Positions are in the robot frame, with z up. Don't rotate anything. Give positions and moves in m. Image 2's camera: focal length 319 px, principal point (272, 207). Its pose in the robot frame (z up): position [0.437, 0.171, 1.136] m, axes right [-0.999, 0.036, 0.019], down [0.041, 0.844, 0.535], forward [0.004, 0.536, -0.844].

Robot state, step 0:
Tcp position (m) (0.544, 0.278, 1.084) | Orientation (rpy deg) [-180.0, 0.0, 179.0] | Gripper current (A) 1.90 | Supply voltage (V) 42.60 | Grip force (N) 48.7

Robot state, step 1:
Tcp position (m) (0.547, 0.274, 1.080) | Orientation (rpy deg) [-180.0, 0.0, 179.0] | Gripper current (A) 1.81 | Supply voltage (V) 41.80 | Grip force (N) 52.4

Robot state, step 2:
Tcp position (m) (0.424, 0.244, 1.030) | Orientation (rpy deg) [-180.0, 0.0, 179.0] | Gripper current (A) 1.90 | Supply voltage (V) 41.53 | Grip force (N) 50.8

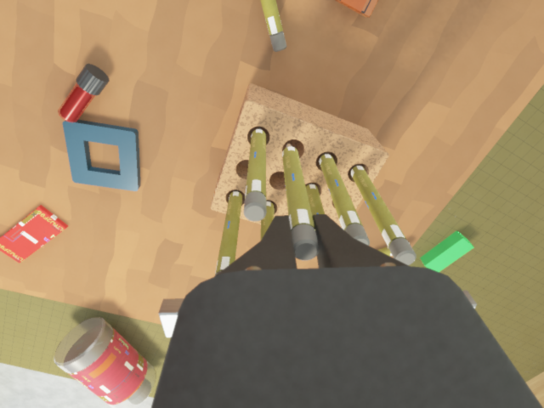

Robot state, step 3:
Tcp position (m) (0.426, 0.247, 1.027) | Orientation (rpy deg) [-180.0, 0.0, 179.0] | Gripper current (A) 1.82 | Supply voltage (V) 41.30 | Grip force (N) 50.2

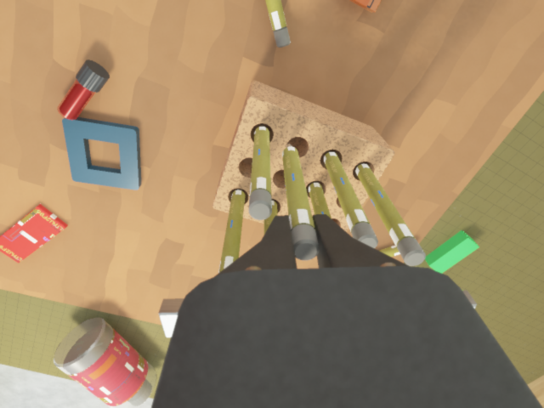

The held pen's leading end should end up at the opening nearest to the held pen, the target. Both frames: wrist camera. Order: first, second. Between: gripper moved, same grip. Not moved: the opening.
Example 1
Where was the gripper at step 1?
(0.547, 0.274, 1.080)
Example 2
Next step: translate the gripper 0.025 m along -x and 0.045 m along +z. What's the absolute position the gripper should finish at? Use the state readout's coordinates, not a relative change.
(0.401, 0.247, 1.072)
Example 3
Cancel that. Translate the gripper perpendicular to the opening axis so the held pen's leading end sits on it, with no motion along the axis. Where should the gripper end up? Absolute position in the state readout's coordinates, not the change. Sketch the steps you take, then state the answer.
Now at (0.426, 0.247, 1.027)
Move by (-0.006, 0.004, 0.000)
x: 0.426 - 0.006 = 0.420
y: 0.247 + 0.004 = 0.251
z: 1.027 + 0.000 = 1.027
=> (0.420, 0.251, 1.027)
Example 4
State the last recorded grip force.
50.2 N
